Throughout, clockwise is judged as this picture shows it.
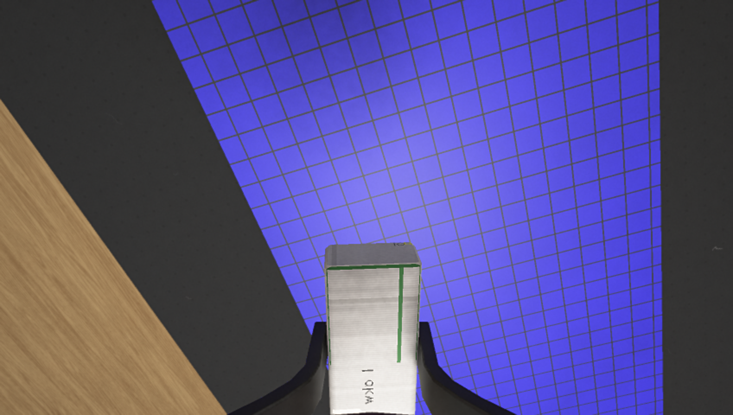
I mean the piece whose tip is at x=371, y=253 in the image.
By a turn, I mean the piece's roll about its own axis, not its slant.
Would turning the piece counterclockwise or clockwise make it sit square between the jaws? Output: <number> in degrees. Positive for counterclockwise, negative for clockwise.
-4
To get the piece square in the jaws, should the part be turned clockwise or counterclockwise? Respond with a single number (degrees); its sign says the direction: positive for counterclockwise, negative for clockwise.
-4
